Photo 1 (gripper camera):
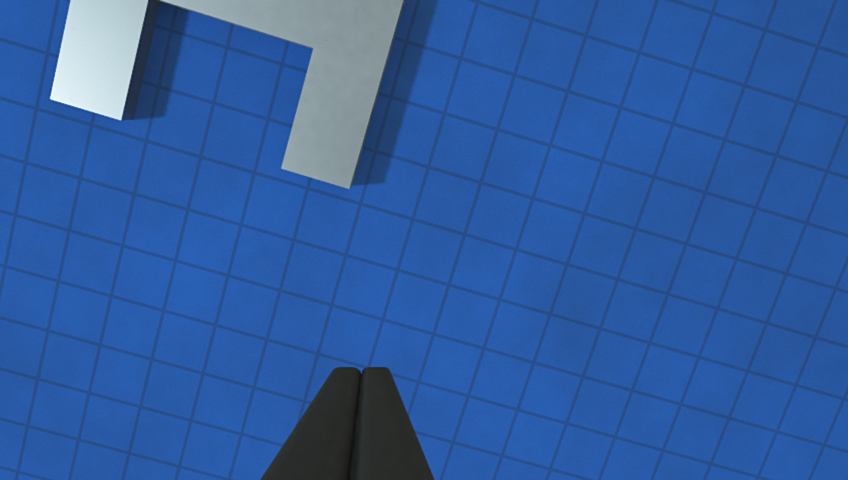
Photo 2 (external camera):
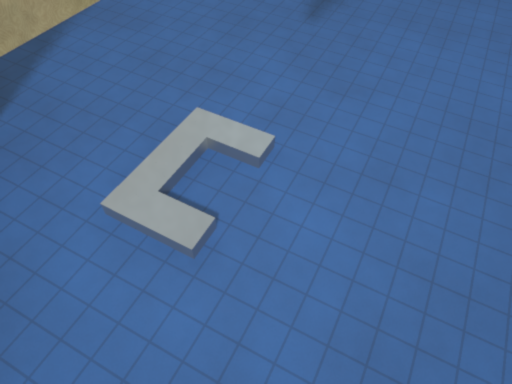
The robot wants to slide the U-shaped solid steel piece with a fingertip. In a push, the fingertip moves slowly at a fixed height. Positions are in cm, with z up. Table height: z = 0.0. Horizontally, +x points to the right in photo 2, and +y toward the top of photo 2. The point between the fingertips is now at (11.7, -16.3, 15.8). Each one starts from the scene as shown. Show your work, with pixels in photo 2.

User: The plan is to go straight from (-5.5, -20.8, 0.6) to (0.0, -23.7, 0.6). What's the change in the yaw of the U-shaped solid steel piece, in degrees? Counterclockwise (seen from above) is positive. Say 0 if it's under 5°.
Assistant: Center of mass: (188, 169)
Path: (65, 170) to (133, 204)
Looking along the push, its line passes 4.3 cm right of the center of mass.
Pushing on the right turns it counterclockwise.
Answer: 16

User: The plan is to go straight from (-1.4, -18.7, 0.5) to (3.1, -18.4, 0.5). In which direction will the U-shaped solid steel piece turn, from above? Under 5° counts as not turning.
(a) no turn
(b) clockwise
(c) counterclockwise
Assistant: Center of mass: (188, 169)
Path: (129, 151) to (189, 148)
Looking along the push, its line passes 2.1 cm left of the center of mass.
Pushing on the left turns it clockwise.
Answer: b

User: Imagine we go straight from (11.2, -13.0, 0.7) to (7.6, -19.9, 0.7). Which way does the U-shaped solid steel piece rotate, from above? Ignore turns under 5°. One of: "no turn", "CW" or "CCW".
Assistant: Center of mass: (188, 169)
Path: (293, 102) to (248, 162)
Looking along the push, its line passes 3.6 cm left of the center of mass.
Pushing on the left turns it clockwise.
Answer: CW

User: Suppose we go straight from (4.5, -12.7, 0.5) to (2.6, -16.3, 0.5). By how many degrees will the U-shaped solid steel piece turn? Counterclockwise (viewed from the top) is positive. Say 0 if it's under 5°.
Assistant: Center of mass: (188, 169)
Path: (214, 101) to (187, 130)
Looking along the push, its line passes 2.5 cm right of the center of mass.
Pushing on the right turns it counterclockwise.
Answer: 10

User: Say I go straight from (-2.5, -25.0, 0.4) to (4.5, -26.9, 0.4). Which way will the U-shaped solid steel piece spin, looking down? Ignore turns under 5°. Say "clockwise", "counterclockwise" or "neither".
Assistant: Center of mass: (188, 169)
Path: (91, 221) to (197, 247)
Looking along the push, its line passes 5.8 cm right of the center of mass.
Pushing on the right turns it counterclockwise.
Answer: counterclockwise

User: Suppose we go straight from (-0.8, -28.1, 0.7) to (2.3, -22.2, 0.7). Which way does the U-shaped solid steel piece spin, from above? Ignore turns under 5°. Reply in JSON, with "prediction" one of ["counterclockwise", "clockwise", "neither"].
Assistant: Center of mass: (188, 169)
Path: (104, 262) to (171, 186)
The line of the push goes through the center of mass.
That leaves almost no lever to turn it.
Answer: {"prediction": "neither"}
